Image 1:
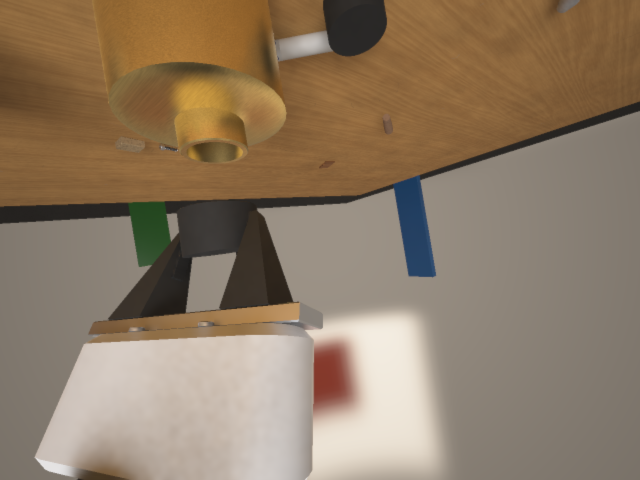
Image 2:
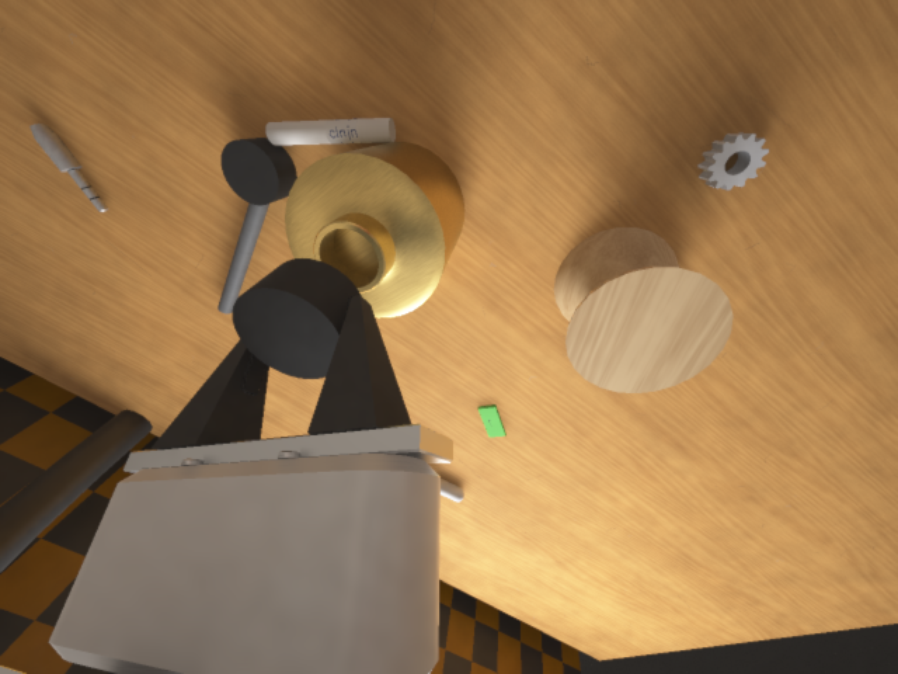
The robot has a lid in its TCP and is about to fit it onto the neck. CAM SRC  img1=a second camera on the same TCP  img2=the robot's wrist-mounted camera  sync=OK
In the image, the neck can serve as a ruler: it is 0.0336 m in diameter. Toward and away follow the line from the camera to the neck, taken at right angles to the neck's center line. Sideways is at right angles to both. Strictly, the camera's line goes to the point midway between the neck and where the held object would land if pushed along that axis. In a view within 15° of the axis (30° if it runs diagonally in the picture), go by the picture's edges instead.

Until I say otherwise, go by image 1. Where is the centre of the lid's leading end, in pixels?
[219, 210]

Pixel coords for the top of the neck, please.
[215, 153]

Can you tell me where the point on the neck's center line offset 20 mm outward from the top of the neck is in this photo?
[222, 190]

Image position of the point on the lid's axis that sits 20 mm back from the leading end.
[224, 249]

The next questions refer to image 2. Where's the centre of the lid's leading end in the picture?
[319, 303]

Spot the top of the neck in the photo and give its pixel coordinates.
[348, 259]

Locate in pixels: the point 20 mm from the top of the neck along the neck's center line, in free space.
[327, 278]

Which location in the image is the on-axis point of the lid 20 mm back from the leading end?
[290, 335]

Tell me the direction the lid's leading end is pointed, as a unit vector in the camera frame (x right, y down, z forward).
[0.15, -0.59, 0.79]

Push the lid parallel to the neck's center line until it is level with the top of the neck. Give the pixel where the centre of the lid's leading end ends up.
[352, 271]

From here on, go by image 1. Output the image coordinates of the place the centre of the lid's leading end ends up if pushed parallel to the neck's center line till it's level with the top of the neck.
[209, 149]

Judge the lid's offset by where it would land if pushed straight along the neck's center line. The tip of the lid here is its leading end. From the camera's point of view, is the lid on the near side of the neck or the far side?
The near side.

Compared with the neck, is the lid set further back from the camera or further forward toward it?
Further forward

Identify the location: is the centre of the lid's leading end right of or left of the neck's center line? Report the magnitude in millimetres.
left, 2.9 mm

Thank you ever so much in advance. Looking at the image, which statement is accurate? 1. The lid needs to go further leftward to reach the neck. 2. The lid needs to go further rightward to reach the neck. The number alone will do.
2

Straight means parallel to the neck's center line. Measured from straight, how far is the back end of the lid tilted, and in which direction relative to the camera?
3°, toward the camera

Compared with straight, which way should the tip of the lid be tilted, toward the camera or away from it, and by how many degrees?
Toward the camera, 3°
